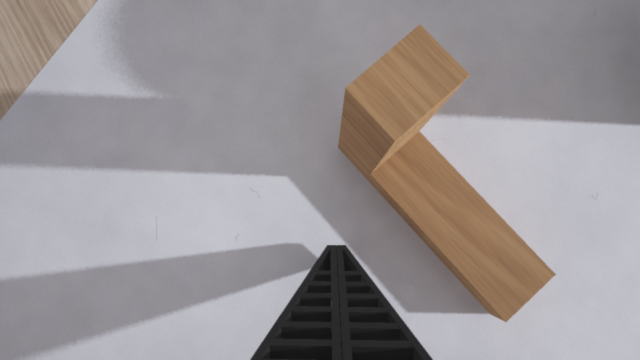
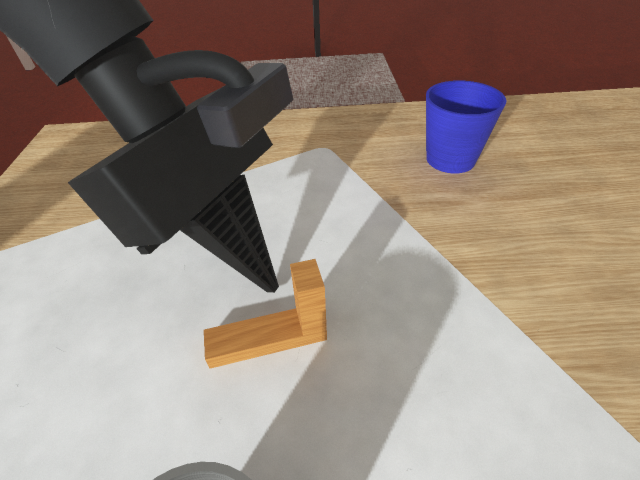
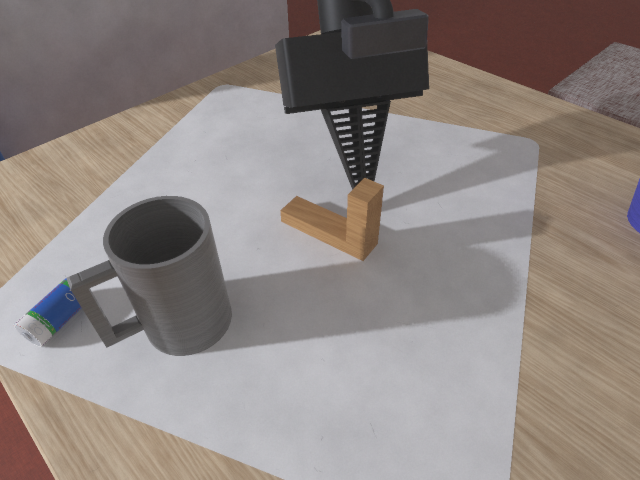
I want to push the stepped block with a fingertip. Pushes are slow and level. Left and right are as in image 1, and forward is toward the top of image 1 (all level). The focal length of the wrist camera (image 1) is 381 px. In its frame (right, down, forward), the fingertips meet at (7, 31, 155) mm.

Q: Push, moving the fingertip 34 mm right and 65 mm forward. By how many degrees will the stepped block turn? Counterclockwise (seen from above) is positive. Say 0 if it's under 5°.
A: -40
